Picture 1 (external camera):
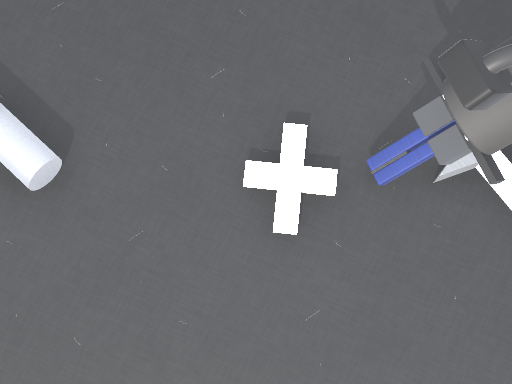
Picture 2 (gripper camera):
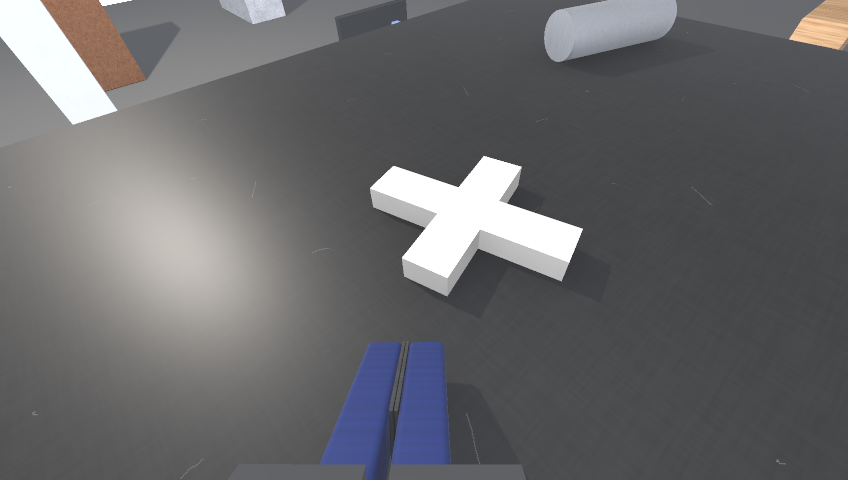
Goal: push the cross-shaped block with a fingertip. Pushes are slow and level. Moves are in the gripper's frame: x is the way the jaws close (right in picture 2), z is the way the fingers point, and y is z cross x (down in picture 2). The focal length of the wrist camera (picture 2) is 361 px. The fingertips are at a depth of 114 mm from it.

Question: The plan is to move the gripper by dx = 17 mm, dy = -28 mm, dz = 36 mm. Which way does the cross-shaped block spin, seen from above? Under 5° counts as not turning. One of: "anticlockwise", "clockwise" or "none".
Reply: none

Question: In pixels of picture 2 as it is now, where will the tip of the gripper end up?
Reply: (454, 249)

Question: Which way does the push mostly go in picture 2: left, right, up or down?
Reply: up

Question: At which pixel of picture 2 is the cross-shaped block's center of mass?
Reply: (467, 217)

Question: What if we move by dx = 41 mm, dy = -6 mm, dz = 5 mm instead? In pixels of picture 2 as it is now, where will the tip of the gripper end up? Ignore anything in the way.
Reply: (533, 332)
